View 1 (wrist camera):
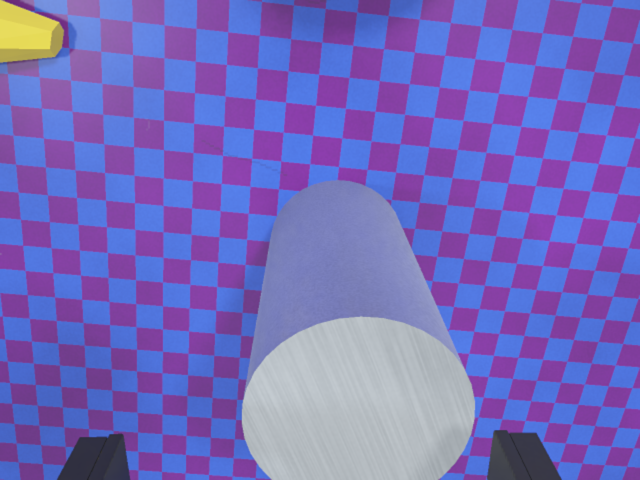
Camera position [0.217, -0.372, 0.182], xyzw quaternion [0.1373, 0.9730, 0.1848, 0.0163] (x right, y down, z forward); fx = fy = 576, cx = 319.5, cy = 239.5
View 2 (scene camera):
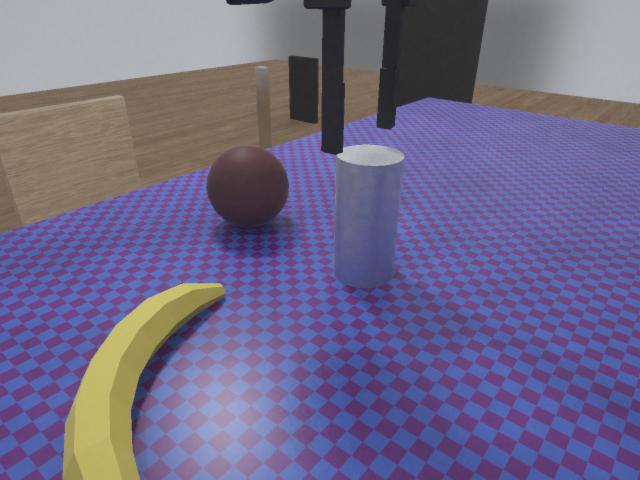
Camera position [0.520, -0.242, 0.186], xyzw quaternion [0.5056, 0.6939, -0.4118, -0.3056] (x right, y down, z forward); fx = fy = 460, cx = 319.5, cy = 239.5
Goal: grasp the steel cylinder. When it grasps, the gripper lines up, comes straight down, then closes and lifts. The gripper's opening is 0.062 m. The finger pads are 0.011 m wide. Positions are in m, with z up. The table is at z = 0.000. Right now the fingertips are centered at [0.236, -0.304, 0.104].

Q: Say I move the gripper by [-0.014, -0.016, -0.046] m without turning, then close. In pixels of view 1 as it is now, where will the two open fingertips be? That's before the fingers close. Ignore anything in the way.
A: [214, 251] and [478, 250]

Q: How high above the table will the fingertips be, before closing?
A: 0.058 m

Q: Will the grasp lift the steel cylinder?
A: No.

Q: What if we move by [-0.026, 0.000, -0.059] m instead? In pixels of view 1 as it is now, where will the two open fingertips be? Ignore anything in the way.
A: [285, 273] and [520, 272]

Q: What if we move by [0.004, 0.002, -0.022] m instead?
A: [144, 394] and [441, 392]
